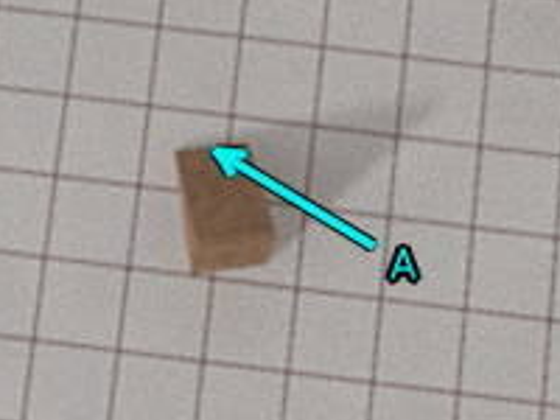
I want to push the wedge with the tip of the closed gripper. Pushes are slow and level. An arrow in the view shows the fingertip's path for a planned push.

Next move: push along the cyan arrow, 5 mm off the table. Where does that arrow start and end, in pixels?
From (371, 244) to (217, 151)

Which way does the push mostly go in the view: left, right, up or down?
left

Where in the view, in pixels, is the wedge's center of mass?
(224, 216)

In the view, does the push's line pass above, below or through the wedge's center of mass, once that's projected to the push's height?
Above it

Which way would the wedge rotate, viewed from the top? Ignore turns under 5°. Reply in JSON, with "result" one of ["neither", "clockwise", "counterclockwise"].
{"result": "counterclockwise"}
